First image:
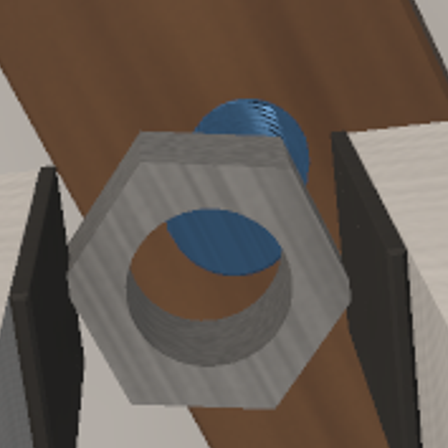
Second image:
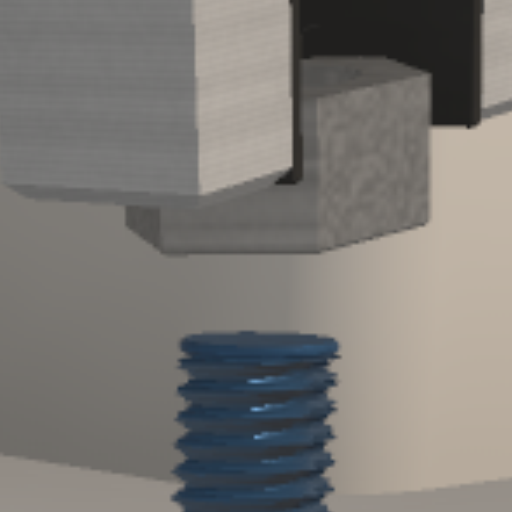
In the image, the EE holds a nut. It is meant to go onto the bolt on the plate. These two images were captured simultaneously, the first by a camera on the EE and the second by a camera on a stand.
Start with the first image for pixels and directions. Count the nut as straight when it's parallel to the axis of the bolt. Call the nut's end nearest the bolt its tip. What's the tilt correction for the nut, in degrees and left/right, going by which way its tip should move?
7.3° right

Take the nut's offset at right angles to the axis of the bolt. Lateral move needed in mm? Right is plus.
1.4 mm

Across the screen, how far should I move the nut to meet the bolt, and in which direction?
1.4 mm to the right

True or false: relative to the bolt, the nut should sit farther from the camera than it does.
False

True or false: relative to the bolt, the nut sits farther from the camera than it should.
True

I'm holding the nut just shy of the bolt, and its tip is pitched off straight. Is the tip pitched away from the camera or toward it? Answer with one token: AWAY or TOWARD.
AWAY

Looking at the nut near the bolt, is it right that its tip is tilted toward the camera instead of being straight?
No

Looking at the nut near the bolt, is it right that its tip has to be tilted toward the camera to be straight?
Yes
